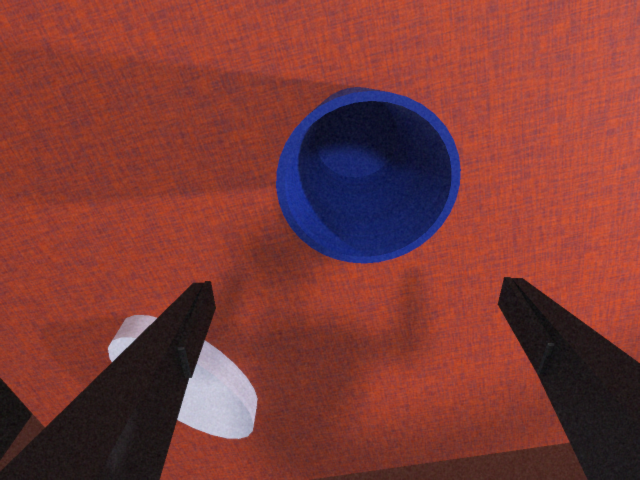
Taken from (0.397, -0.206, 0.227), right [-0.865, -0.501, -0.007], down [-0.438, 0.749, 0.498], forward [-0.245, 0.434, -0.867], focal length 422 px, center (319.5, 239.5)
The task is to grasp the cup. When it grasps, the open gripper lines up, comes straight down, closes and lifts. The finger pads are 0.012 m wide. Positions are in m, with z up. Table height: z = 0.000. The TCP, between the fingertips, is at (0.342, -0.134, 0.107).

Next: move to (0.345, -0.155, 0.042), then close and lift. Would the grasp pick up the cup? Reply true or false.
true
